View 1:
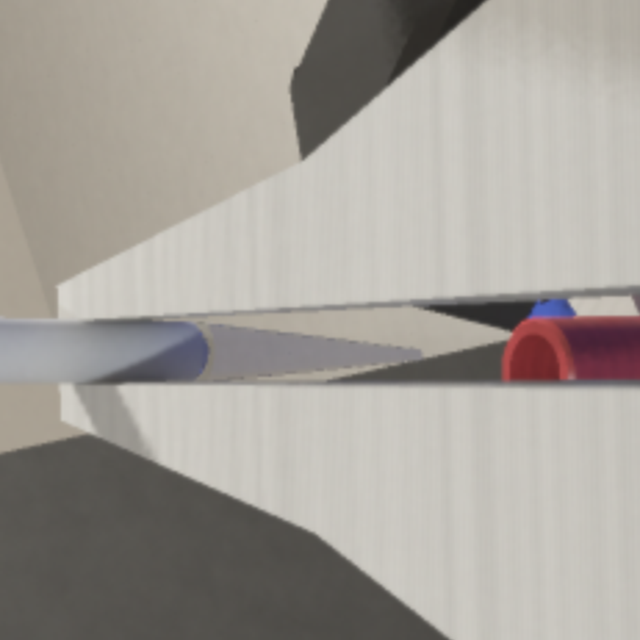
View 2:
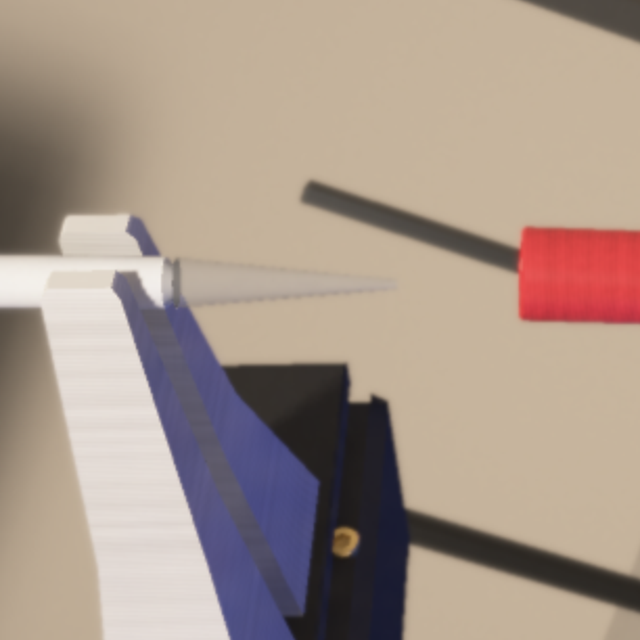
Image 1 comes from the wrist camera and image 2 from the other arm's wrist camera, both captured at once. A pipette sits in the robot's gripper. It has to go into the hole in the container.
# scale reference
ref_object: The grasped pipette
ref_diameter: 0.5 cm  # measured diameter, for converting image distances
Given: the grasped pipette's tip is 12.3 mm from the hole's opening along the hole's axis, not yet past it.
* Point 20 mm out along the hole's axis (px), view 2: (321, 267)
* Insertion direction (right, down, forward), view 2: [0.99, 0.03, 0.10]
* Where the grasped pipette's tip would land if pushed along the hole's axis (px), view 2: (519, 288)
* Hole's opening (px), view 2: (519, 273)
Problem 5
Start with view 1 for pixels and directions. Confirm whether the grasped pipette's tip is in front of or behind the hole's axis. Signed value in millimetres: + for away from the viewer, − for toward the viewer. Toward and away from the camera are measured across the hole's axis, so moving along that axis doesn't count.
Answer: 0
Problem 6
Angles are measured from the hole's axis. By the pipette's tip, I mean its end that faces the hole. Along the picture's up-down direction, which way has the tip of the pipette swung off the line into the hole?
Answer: Downward
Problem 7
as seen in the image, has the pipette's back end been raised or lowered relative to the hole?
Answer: it's been raised.
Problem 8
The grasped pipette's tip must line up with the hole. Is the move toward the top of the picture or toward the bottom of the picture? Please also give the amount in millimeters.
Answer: 2 mm down
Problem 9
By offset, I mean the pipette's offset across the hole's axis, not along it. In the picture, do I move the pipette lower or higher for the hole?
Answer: Move it lower in the picture.
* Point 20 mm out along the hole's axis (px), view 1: (343, 378)
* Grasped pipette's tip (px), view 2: (397, 284)
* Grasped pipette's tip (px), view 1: (419, 354)
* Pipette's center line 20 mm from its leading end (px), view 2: (192, 282)
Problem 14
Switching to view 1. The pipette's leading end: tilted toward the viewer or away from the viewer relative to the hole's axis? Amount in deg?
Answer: 0°
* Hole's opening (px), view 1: (534, 372)
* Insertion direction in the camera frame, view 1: [0.92, -0.02, 0.40]
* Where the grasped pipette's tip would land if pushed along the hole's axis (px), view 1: (534, 351)
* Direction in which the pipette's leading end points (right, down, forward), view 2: [0.99, 0.01, 0.13]
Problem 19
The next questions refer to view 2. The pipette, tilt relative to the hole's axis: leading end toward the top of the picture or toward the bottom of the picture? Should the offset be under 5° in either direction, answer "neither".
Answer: neither
